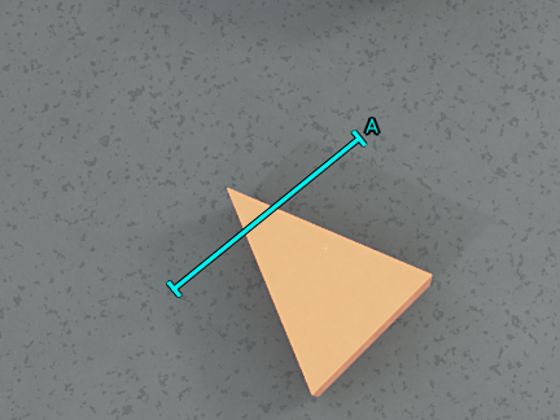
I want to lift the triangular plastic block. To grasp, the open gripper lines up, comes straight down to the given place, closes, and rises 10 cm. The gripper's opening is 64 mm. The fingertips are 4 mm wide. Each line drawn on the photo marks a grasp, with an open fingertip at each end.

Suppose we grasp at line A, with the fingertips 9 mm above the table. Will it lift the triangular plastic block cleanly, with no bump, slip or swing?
Yes
